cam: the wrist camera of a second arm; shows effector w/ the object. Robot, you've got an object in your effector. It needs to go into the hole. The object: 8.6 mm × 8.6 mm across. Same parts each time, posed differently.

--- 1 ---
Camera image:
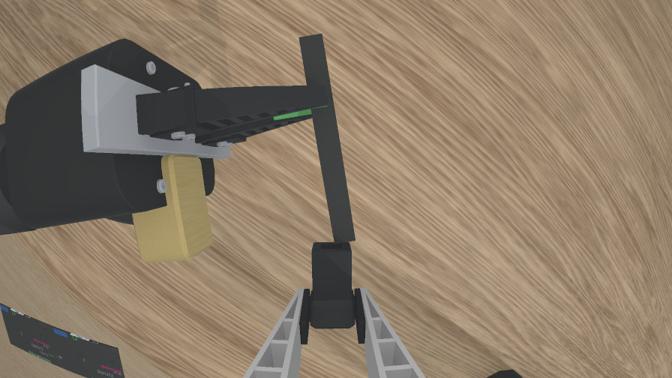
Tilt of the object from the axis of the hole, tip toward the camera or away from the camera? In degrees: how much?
away, 11°

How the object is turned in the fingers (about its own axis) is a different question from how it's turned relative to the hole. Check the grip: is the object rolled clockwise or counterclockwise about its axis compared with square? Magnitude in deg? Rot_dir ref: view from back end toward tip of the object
clockwise, 1°

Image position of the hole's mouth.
(331, 246)

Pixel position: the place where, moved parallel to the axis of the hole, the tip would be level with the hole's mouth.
(344, 243)

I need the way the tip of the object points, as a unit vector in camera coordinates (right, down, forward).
[0.16, 0.95, 0.25]

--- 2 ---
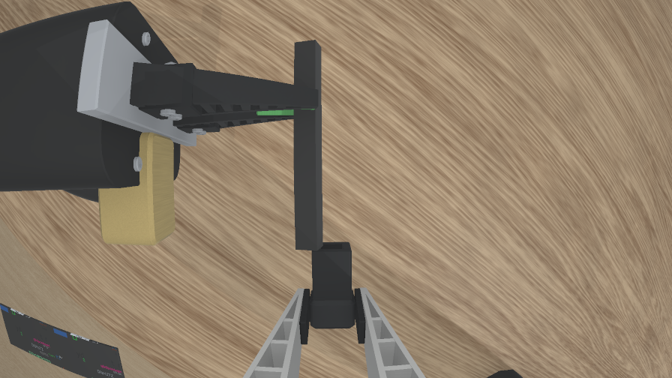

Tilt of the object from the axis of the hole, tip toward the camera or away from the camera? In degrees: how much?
0°

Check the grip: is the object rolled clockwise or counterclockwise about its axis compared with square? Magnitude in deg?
clockwise, 26°

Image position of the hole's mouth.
(331, 246)

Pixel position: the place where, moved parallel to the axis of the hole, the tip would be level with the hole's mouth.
(309, 247)

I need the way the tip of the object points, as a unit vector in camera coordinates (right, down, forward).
[0.01, 1.00, 0.06]

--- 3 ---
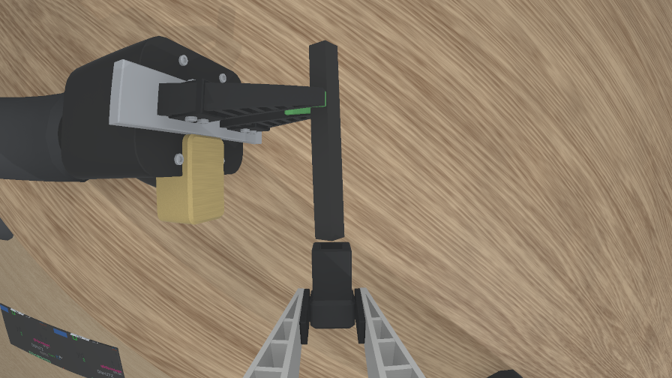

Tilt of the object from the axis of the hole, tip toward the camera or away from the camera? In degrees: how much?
0°

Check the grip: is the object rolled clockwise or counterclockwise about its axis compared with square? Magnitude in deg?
clockwise, 23°

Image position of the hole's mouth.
(331, 246)

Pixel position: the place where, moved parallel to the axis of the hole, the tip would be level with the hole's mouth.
(330, 244)

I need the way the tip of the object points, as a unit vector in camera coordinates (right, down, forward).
[0.04, 1.00, 0.06]

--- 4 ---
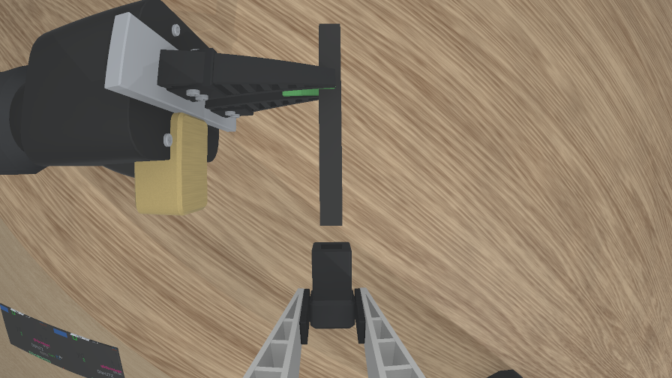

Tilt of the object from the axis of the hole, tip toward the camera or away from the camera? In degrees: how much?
0°

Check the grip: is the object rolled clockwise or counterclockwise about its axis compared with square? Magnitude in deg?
0°

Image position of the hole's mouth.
(331, 246)

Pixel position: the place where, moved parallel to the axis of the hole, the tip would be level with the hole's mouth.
(331, 246)

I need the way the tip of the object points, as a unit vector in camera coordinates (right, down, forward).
[0.01, 1.00, 0.06]

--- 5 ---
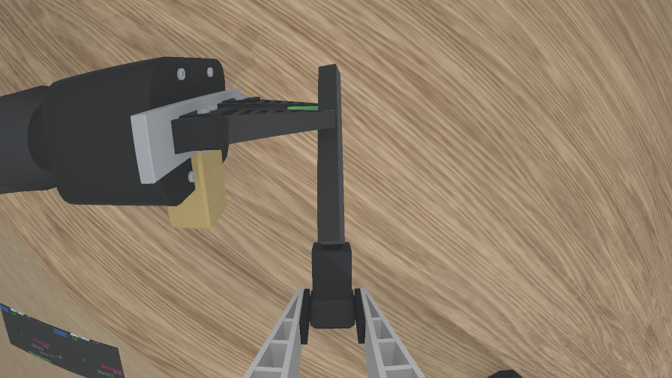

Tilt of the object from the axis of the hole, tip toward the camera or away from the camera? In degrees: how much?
toward, 21°

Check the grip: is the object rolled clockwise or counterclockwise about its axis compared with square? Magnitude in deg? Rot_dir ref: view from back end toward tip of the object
clockwise, 15°

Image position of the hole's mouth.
(331, 246)

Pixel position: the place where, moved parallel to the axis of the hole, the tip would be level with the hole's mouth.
(331, 249)

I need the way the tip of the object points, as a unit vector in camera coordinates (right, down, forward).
[0.02, 0.95, -0.30]

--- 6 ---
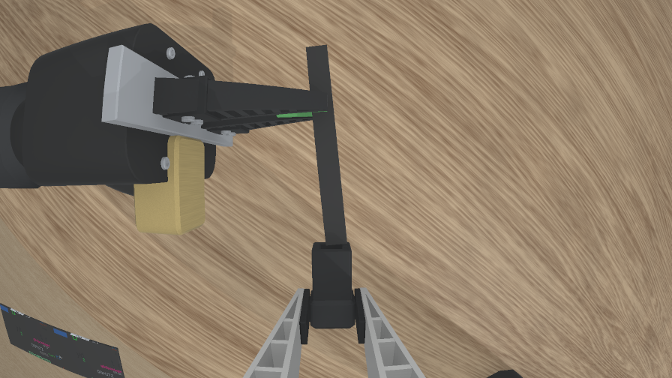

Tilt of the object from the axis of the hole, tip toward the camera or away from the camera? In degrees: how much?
away, 1°

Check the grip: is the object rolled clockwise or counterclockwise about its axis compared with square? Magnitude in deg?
clockwise, 2°

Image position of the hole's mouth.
(331, 246)

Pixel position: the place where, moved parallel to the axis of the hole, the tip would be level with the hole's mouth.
(336, 243)

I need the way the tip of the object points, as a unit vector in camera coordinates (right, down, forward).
[0.10, 0.99, 0.08]

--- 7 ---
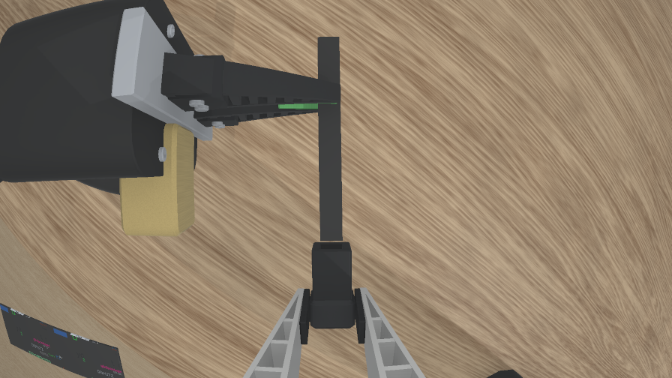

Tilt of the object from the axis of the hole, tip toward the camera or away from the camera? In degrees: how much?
0°

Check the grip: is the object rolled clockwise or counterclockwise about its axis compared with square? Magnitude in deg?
clockwise, 12°

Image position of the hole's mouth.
(331, 246)

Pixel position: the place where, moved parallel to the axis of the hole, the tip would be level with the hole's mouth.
(331, 246)

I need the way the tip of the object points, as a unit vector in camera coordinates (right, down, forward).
[0.02, 1.00, 0.06]

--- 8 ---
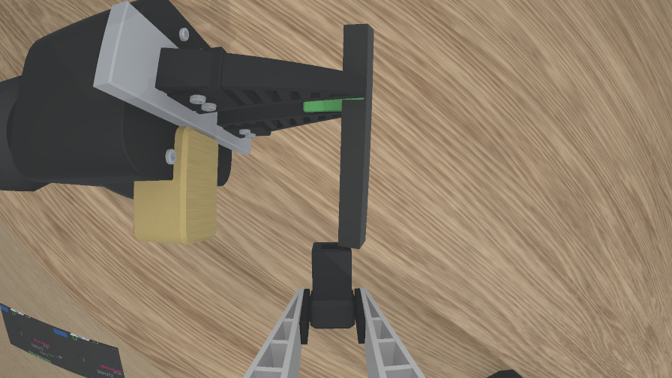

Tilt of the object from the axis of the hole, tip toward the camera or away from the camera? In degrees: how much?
away, 12°

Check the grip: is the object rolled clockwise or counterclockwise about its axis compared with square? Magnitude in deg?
clockwise, 17°

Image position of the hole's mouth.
(331, 246)

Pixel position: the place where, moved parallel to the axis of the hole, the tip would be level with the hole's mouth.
(352, 247)

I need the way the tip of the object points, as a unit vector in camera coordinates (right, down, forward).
[-0.02, 0.96, 0.26]
